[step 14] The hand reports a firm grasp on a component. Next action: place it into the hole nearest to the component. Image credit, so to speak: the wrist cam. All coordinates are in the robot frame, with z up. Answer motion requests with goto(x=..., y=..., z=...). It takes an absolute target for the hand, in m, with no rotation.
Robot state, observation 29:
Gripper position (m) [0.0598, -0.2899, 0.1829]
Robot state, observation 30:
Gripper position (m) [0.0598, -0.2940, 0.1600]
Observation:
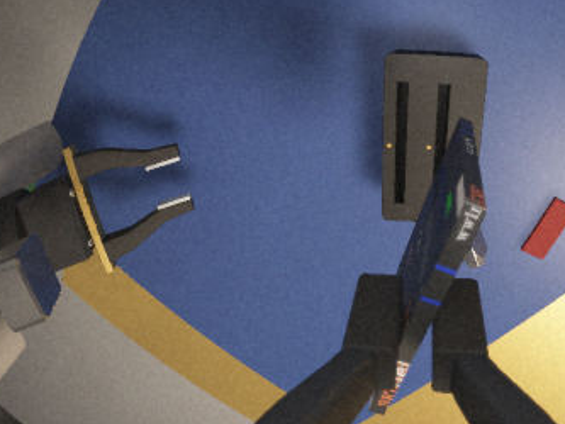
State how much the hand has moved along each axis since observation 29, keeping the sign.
[0.0000, -0.0041, -0.0229]
